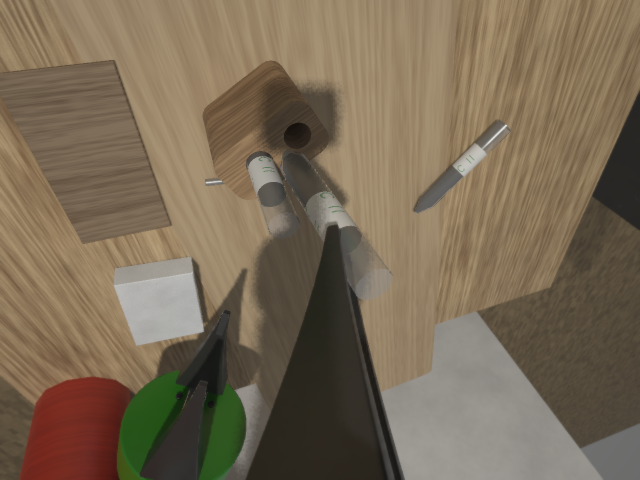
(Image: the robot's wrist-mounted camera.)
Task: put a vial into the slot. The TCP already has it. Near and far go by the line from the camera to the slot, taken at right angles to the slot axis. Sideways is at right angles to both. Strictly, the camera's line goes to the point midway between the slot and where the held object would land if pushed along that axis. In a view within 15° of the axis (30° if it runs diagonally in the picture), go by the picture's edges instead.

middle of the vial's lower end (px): [286, 153]
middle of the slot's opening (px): [297, 136]
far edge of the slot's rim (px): [303, 147]
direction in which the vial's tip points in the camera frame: [-0.38, -0.60, 0.71]
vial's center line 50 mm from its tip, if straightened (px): [315, 213]
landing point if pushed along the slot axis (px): [282, 145]

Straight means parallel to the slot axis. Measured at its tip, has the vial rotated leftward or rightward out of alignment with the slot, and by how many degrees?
Leftward, 4°

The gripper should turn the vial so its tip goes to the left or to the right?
So the tip goes to the right.
